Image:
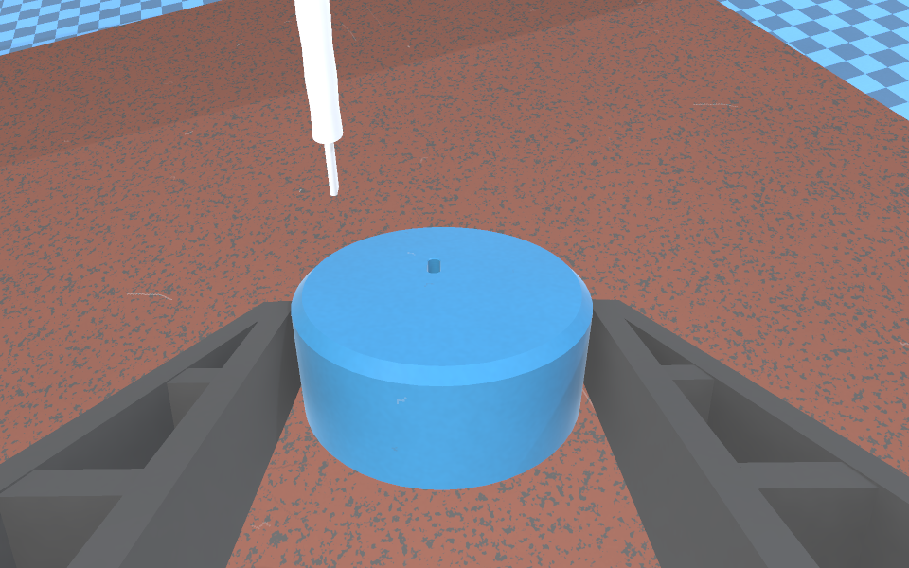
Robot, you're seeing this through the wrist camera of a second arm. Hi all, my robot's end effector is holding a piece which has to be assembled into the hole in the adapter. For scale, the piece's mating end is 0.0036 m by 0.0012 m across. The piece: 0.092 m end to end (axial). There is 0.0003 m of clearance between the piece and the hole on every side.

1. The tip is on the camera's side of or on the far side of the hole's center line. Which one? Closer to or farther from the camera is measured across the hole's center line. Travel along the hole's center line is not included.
far side

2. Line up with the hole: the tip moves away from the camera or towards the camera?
towards

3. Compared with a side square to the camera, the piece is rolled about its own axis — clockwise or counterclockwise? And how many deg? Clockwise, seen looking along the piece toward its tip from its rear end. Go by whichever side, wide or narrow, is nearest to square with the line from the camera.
10° clockwise

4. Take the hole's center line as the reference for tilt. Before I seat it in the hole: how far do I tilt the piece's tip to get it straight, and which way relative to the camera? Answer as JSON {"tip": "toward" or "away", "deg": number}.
{"tip": "toward", "deg": 8}

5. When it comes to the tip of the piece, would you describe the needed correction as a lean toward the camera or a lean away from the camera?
Toward
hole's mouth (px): [434, 265]
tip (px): [334, 191]
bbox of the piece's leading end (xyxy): [330, 185, 338, 196]
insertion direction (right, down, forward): [-0.01, 0.87, 0.49]

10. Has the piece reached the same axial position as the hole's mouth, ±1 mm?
yes
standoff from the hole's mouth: 0.4 mm
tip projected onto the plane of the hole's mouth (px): [334, 193]
